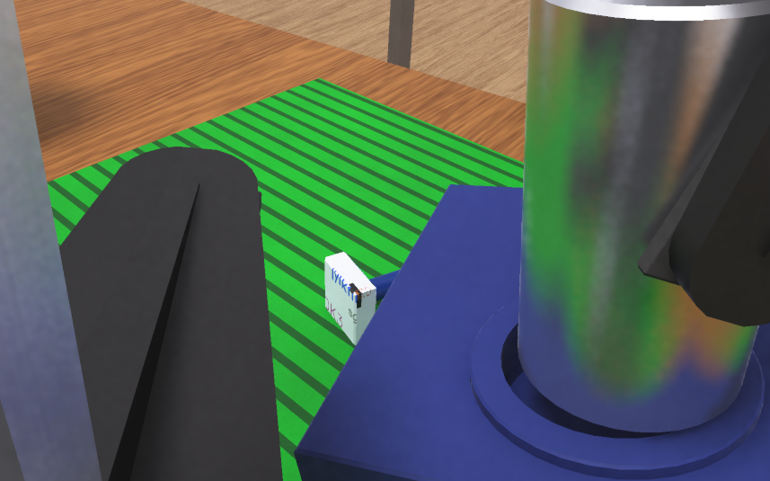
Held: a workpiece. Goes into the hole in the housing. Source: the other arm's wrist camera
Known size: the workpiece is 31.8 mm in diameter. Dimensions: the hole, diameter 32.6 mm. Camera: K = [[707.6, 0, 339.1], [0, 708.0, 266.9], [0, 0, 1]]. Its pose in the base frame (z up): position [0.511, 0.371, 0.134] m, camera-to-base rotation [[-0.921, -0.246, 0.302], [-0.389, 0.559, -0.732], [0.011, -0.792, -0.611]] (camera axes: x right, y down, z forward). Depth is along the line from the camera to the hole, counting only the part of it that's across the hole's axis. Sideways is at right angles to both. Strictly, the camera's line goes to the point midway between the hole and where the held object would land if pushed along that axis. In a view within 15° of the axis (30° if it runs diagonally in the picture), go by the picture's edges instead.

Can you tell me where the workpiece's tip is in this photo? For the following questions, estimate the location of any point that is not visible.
(625, 352)
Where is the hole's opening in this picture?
(607, 359)
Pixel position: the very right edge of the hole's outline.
(724, 371)
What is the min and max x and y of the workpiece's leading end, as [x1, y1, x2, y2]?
[518, 289, 742, 432]
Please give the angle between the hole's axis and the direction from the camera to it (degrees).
49
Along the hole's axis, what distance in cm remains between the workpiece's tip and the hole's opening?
0.24 cm
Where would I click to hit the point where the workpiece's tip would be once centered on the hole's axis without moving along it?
(608, 347)
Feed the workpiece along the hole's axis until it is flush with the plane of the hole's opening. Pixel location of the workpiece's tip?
(624, 364)
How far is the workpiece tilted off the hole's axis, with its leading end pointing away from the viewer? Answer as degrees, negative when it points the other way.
1
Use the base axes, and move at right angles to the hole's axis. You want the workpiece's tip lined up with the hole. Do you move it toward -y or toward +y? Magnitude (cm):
0.06 cm -y
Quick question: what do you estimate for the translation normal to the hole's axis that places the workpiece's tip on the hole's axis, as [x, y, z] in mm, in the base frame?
[2.4, -0.6, -0.5]
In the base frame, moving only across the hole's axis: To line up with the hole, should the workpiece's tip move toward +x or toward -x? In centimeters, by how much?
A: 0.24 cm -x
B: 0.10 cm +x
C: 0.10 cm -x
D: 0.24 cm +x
D
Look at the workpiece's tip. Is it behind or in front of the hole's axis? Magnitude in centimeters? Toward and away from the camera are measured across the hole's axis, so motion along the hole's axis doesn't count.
0.07 cm in front
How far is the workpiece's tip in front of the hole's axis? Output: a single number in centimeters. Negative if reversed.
0.07
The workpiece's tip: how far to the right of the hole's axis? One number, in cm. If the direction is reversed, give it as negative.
0.24
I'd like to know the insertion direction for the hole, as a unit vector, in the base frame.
[-0.19, 0.00, -0.98]
